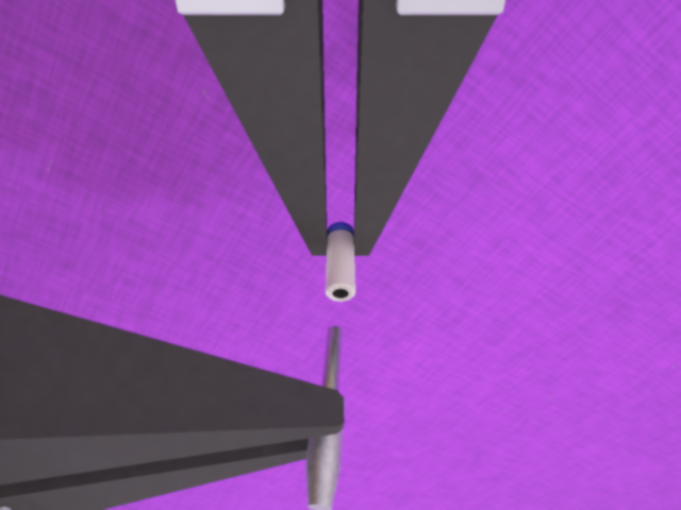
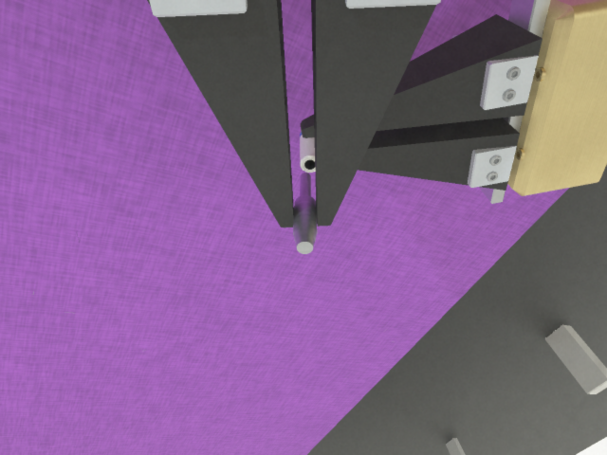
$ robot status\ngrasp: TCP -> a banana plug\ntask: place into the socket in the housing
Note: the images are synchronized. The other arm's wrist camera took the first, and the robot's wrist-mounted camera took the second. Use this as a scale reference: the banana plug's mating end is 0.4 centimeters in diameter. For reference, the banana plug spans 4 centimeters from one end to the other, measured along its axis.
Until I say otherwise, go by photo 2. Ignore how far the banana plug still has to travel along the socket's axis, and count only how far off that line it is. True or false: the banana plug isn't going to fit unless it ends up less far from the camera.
False
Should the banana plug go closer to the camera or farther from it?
Farther
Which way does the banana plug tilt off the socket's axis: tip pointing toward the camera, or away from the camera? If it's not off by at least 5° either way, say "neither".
neither
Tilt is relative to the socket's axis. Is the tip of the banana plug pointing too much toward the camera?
No
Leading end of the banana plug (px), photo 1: (335, 328)
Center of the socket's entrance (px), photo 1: (340, 293)
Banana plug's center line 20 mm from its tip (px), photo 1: (328, 406)
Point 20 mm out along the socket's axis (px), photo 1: (340, 363)
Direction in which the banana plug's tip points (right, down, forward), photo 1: [0.07, -0.77, 0.64]
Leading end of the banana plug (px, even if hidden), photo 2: (305, 176)
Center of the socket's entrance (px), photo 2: (310, 164)
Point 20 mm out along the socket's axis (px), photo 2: (311, 196)
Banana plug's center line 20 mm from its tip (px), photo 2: (305, 207)
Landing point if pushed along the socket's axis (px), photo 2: (305, 162)
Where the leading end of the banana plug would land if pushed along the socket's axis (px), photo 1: (335, 297)
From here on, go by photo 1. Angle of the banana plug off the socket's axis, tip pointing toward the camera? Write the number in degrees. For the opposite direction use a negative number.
1
